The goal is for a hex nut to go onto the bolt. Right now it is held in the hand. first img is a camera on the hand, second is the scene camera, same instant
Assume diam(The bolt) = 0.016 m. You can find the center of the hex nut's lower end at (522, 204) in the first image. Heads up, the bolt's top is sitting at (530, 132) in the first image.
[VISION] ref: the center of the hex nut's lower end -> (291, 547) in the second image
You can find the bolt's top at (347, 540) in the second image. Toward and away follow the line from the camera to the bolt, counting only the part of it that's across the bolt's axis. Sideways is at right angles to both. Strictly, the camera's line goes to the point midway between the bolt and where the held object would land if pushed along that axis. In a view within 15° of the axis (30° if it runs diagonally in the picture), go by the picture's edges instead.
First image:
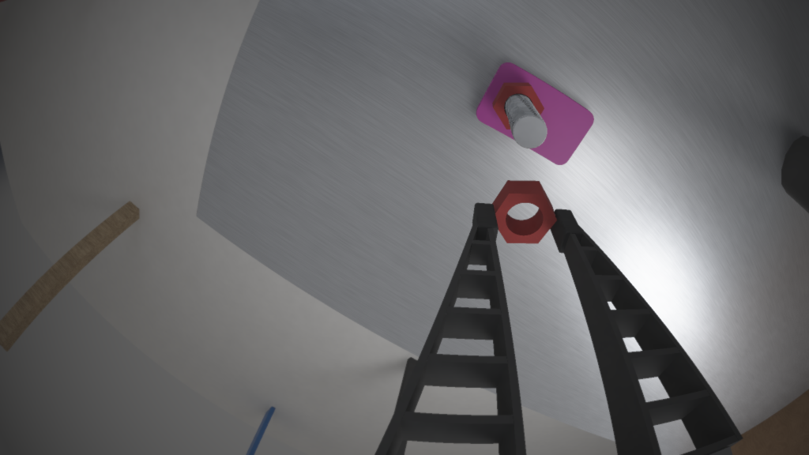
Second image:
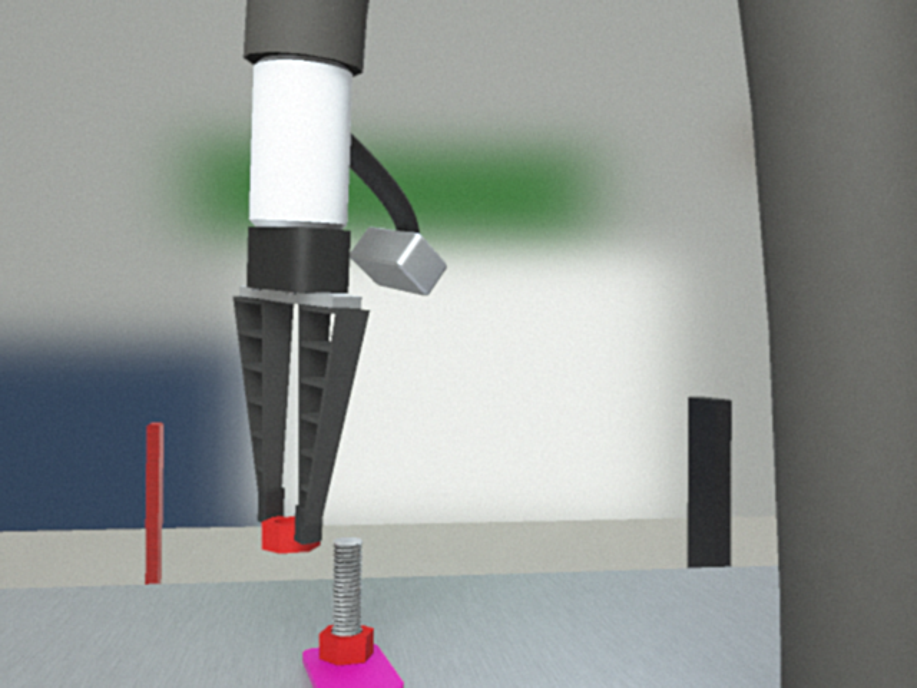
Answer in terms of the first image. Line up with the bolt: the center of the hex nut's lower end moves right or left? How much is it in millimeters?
Right, 13 mm
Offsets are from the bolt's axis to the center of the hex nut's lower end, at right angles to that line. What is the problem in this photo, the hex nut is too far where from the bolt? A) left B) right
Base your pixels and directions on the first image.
A
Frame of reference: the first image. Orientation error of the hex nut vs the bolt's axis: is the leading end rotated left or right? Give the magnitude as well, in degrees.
0°
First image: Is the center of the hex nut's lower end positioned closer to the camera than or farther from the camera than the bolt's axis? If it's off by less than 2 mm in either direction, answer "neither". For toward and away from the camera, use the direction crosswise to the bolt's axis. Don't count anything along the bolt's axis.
Farther
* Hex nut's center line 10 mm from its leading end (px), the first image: (523, 215)
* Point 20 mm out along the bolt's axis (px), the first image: (536, 147)
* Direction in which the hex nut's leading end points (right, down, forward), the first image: [0.19, -0.55, 0.81]
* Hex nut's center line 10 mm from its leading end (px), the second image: (291, 527)
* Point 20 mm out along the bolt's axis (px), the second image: (348, 502)
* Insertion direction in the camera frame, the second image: [-0.01, 1.00, -0.01]
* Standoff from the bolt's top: 1 mm
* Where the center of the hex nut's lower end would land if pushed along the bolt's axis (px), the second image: (291, 550)
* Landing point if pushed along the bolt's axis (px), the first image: (521, 203)
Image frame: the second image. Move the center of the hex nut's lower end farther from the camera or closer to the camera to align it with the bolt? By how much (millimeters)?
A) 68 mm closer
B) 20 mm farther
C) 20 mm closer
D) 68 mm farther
B
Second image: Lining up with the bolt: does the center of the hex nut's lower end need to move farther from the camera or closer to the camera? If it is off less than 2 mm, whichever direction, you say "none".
Farther
